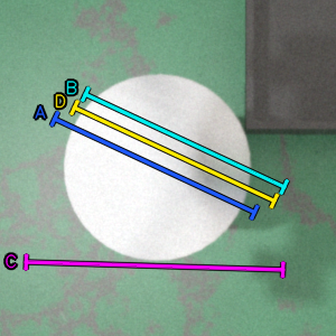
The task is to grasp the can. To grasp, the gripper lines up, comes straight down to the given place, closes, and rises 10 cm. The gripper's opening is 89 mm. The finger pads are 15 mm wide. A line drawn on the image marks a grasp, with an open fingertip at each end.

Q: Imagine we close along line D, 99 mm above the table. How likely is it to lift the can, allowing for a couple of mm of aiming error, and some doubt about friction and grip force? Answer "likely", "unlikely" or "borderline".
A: likely
